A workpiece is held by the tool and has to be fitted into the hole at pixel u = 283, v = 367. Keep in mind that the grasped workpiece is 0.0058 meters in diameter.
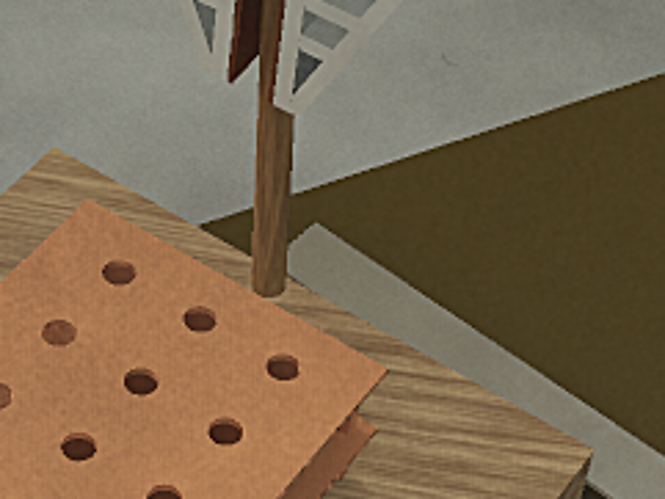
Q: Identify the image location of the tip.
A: [268, 284]

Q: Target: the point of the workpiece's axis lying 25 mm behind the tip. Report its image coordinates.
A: [273, 183]

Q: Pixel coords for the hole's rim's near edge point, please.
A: [281, 380]

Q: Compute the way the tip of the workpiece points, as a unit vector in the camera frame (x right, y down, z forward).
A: [-0.02, 0.69, 0.72]

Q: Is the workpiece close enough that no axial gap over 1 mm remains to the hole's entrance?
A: No

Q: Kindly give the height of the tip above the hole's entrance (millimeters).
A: 32.8

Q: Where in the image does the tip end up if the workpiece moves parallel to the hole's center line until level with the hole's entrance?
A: [253, 406]

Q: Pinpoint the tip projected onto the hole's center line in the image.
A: [299, 246]

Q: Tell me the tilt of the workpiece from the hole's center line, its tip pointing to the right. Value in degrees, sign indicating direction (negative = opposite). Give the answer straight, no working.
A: 3

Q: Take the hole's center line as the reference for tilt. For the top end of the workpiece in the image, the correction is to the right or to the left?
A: right

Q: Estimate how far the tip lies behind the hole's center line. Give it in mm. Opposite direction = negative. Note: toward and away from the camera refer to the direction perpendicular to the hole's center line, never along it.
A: -9.7

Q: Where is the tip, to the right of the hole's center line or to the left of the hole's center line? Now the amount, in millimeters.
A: 4.4 mm left

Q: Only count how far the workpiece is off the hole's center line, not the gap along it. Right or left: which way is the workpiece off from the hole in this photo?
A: It's off to the left.
